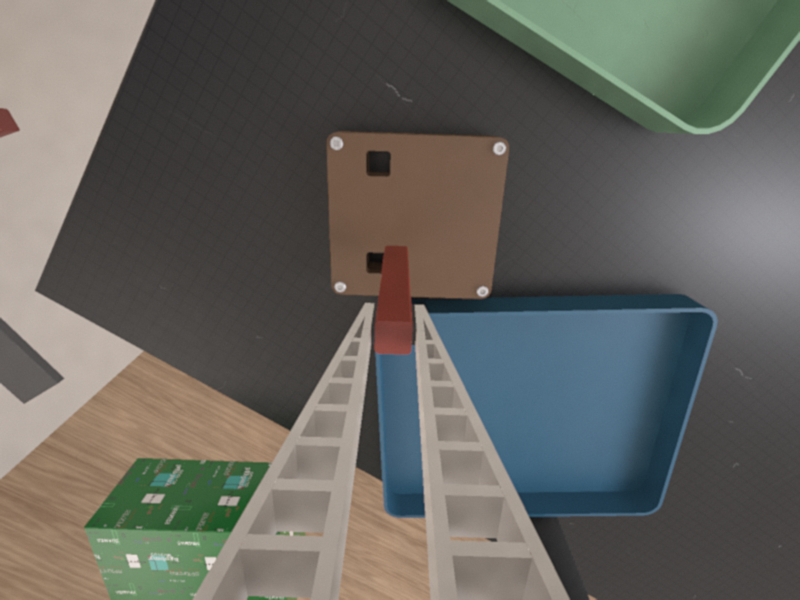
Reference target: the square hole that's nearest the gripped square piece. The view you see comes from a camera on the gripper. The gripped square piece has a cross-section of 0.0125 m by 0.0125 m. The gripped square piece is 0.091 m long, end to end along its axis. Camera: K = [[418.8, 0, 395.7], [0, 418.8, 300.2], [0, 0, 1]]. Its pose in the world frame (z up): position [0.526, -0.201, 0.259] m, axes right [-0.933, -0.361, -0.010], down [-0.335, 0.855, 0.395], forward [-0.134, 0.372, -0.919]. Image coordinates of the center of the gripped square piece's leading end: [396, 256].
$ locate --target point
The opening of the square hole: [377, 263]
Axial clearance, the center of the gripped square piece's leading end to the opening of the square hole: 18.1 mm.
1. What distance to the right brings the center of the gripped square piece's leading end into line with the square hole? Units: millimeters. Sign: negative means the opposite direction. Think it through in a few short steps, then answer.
Tip at [396, 256], square hole at [377, 263]
Gap along the axis ≈ 18.1 mm
Pushed straight in, it lands at [396, 247]
Its miss has a component of 17.4 px to the right
Scale that way ≈ 1.72 px/mm
Offset = 17.4 / 1.72 = 10.1 mm
So: -10.1

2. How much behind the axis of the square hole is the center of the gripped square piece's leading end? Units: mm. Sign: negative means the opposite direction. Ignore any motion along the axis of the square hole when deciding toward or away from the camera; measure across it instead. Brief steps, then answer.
Tip at [396, 256], square hole at [377, 263]
Gap along the axis ≈ 18.1 mm
Pushed straight in, it lands at [396, 247]
Its miss has a component of 17.5 px toward the viewer
Scale that way ≈ 1.65 px/mm
Offset = 17.5 / 1.65 = 10.6 mm
So: -10.6

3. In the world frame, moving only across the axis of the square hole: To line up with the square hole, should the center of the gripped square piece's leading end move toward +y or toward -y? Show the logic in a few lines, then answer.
Move to the right ≈ -10.1 mm, along [-0.97, -0.26, 0.00]
Move away from the viewer ≈ 10.6 mm, along [-0.26, 0.97, 0.00]
y: -10.1 × -0.26 + 10.6 × 0.97 = 12.9 mm
So: +y

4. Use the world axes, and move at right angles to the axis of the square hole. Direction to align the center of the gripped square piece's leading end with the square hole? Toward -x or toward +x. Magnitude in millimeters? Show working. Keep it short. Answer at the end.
Move to the right ≈ -10.1 mm, along [-0.97, -0.26, 0.00]
Move away from the viewer ≈ 10.6 mm, along [-0.26, 0.97, 0.00]
x: -10.1 × -0.97 + 10.6 × -0.26 = 7.0 mm
So: +x, 7.0 mm

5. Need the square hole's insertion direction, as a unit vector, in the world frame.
[0.00, 0.00, -1.00]

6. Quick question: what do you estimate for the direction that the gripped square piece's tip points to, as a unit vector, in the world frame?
[0.00, 0.00, -1.00]

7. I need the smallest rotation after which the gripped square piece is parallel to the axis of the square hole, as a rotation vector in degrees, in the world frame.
[0, 0, 0]
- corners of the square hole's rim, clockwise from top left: [366, 252], [388, 252], [388, 274], [366, 273]
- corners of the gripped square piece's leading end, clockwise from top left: [384, 245], [408, 246], [407, 268], [384, 267]
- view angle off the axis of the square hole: 18°
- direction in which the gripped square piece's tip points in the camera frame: [0.01, -0.39, 0.92]
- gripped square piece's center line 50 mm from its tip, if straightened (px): [394, 291]
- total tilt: 0°
